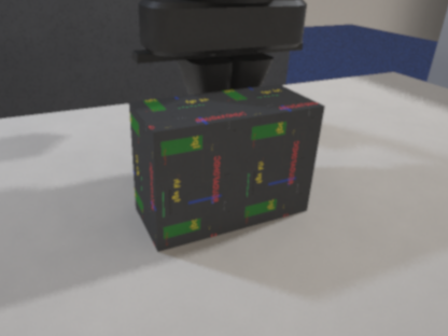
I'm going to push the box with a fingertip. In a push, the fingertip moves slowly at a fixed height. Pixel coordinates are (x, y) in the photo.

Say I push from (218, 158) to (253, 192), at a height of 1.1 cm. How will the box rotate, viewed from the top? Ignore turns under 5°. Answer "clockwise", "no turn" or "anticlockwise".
clockwise
